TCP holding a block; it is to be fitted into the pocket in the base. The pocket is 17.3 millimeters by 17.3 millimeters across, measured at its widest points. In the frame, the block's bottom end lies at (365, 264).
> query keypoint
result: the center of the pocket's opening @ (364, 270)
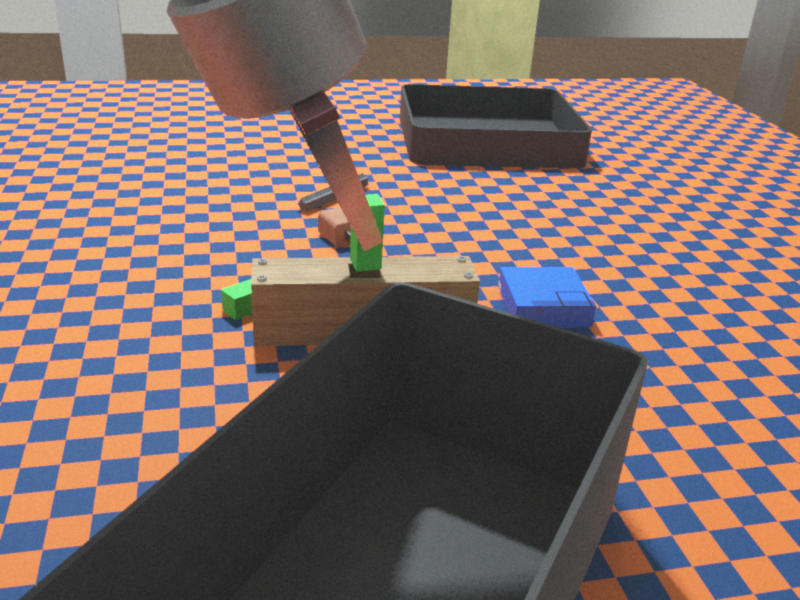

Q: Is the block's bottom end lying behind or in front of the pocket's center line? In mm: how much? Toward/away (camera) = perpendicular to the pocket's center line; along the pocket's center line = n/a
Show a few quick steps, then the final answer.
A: Tip at (365, 264), pocket at (364, 270)
Gap along the axis ≈ 3.3 mm
Pushed straight in, it lands at (365, 269)
Its miss has a component of 1.0 px away from the viewer
Scale that way ≈ 0.85 px/mm
Offset = 1.0 / 0.85 = 1.2 mm
Answer: 1.2 mm behind

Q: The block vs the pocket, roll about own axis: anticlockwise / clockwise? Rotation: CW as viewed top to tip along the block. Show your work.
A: Across its tip, its midline runs from (353, 265) to (378, 262)
Matched to the pocket, that would run from (352, 264) to (378, 264)
So it's rolled about 10° anticlockwise
Answer: anticlockwise

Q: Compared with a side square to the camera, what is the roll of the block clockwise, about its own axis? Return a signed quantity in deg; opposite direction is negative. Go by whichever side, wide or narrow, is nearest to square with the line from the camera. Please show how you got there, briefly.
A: Across its tip, its midline runs from (353, 265) to (378, 262)
Square to the camera, that would run from (352, 263) to (378, 264)
So it's rolled about 16° anticlockwise
Answer: -16
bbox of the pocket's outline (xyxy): [347, 263, 382, 278]
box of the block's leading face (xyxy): [350, 257, 381, 271]
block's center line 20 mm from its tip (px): (367, 231)
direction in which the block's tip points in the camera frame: [-0.06, 0.86, 0.51]
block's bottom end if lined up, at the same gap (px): (365, 265)
